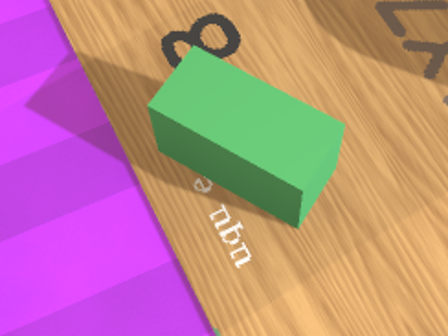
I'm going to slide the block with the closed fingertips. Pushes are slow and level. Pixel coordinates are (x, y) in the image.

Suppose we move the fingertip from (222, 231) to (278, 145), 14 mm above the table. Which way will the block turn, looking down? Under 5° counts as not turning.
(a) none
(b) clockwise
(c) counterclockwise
c

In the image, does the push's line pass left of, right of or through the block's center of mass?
Right of it

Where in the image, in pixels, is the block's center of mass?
(246, 138)

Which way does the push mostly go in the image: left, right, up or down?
up
